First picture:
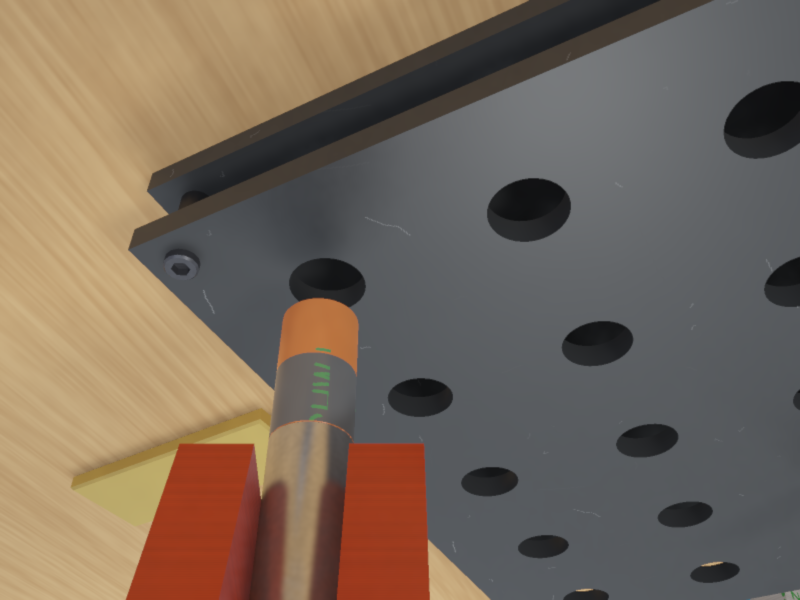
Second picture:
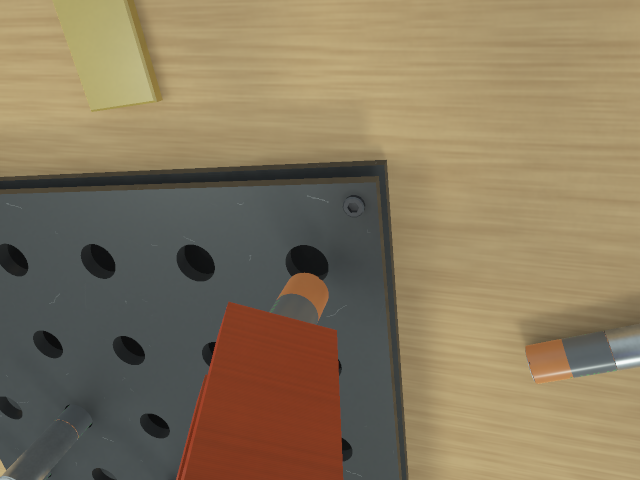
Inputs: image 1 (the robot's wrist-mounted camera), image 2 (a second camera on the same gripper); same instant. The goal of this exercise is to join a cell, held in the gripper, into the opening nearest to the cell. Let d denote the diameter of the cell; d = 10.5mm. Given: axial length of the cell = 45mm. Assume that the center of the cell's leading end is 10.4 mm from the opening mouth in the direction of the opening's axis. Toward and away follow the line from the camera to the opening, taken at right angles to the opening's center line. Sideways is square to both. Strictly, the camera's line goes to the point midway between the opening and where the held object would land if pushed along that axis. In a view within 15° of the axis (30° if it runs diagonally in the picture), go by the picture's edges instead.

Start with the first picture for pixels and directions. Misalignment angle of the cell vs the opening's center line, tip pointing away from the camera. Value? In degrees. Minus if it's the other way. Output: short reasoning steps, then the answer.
If it were straight, the cell would be seen about 49° from end-on
It's seen about 49° from end-on
Its rear end leans 49 - 49 = 0°
=> 0

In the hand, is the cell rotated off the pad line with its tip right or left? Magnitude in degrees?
0°

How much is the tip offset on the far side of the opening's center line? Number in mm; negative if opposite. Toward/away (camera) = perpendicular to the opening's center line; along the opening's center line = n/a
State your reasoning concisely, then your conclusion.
The first picture: tip at (320, 322), opening at (327, 285)
The second picture: tip at (307, 291), opening at (306, 265)
Let g be the gap along the axis, d the offset away from the first picture's camera, and s the offset to the right in the first picture
s ≈ -0.6 mm
In the first picture it looks 5.1 mm out along the axis: 0.72 g + 0.69 d = 5.1
In the second picture it looks 3.3 mm across the axis (right is positive): -1.0 d + 0.01 s = 3.3
Solving: g = 10.3 mm, d = -3.3 mm
=> -3.3

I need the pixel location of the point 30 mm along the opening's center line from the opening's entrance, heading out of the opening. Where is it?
(314, 456)

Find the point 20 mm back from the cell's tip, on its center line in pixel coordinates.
(311, 444)

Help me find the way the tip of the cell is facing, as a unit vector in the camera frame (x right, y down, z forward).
[-0.01, -0.73, 0.68]

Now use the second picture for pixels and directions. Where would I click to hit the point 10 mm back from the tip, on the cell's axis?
(295, 314)

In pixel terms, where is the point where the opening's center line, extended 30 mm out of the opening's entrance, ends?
(265, 334)

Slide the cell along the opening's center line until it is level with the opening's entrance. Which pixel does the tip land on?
(319, 270)

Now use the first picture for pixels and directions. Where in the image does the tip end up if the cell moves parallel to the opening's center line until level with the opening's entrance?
(324, 269)

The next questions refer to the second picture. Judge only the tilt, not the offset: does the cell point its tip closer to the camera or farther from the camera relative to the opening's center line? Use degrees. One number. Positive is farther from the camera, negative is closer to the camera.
0
